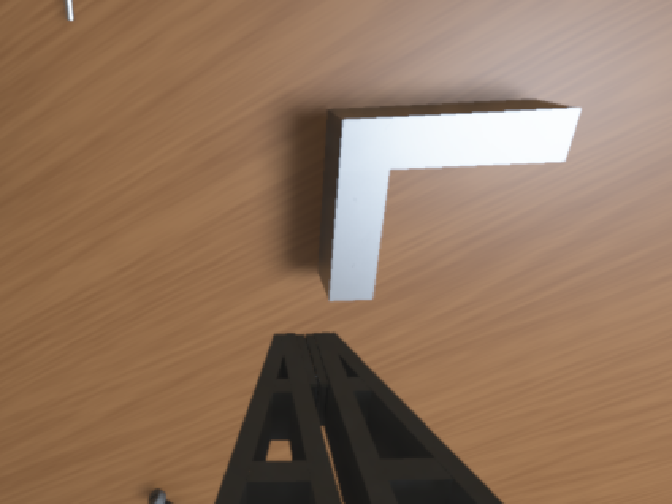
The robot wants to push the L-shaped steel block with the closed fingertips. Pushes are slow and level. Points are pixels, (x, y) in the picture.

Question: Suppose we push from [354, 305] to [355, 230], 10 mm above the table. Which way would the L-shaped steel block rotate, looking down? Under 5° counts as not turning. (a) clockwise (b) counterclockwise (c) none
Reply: a
